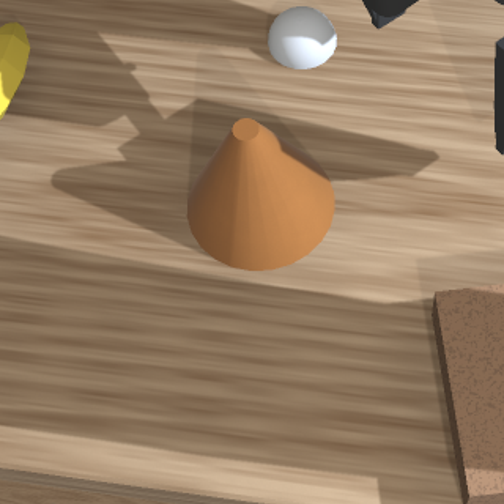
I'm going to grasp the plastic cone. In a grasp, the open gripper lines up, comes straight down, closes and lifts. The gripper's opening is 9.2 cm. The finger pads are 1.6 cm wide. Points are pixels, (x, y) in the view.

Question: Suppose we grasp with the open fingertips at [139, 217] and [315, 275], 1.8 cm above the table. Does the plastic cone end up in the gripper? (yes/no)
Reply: no
